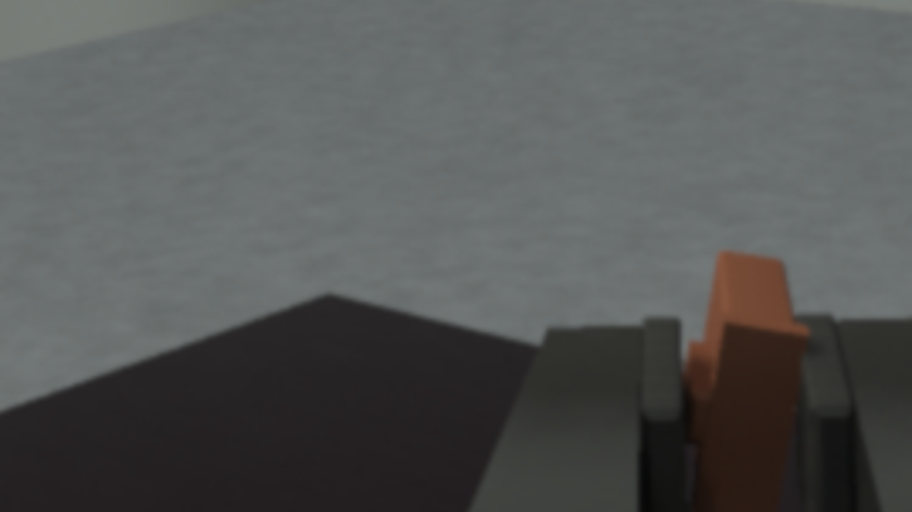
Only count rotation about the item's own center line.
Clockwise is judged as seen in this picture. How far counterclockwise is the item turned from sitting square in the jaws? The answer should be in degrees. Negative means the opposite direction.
-11.2
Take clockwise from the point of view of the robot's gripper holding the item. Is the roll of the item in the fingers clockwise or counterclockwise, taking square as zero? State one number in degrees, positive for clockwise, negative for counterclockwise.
11.2
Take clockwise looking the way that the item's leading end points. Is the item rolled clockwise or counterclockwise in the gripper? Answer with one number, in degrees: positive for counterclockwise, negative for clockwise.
-11.2
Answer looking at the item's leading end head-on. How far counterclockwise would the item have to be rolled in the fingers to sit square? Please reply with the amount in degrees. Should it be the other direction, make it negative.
-11.2
